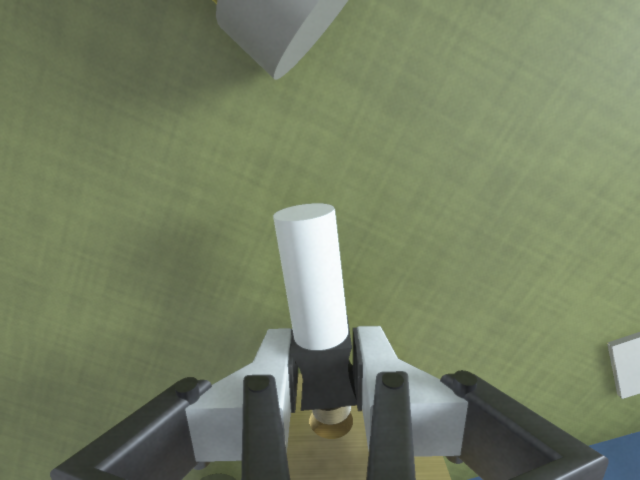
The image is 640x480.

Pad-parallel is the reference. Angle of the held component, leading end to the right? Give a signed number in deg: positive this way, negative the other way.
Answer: 5
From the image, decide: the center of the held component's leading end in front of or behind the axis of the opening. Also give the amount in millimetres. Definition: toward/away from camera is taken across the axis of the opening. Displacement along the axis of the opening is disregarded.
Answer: In front, 0.3 mm
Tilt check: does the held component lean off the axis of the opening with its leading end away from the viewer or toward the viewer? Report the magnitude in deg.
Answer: 0°
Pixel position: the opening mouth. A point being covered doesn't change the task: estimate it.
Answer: [331, 420]
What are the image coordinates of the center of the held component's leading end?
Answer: [331, 409]
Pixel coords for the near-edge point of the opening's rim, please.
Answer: [331, 439]
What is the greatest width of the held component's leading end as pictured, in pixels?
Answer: 37 px
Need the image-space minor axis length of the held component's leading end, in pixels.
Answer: 29 px
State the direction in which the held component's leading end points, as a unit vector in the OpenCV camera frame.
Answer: [0.12, 0.93, 0.33]
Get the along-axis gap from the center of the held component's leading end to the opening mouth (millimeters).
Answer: 4.4 mm
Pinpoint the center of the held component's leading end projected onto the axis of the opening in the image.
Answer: [331, 408]
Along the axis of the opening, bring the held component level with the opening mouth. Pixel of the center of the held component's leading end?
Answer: [331, 420]
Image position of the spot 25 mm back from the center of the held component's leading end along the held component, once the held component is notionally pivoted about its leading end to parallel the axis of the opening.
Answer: [330, 334]
